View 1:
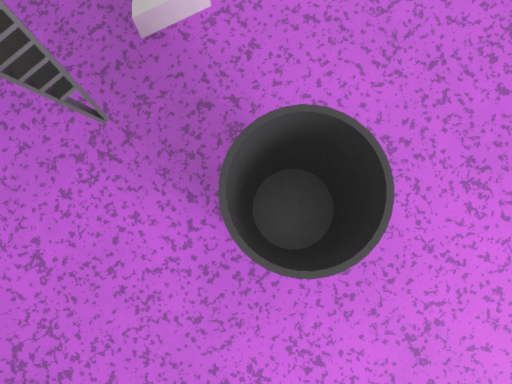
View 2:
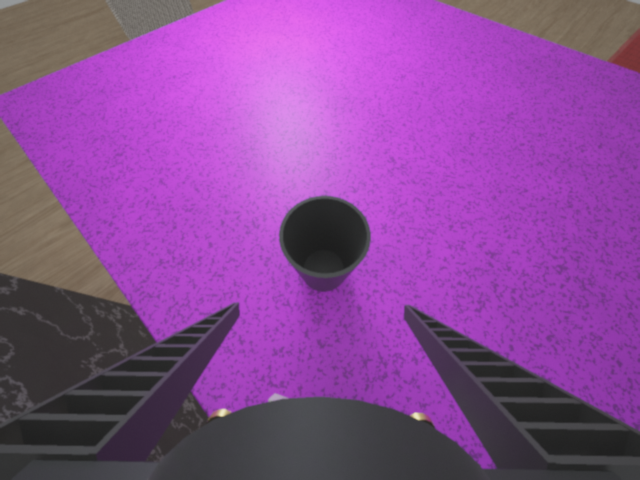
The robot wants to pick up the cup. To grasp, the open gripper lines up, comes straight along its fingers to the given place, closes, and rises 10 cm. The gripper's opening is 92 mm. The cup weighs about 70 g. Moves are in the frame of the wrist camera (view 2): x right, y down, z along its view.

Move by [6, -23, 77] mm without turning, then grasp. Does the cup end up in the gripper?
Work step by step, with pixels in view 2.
Open fingertips: [276, 257] and [379, 258]
Their height above the table: 81 mm
Way in: clear.
The fingers overlap it by 22 mm from their tips.
Width at the pads: 68 mm
Once gripped, the pads press on it about 20° from head-on.
Weight: about 70 g
Center of mass: [324, 255]
The pads can hold that.
Answer: Yes
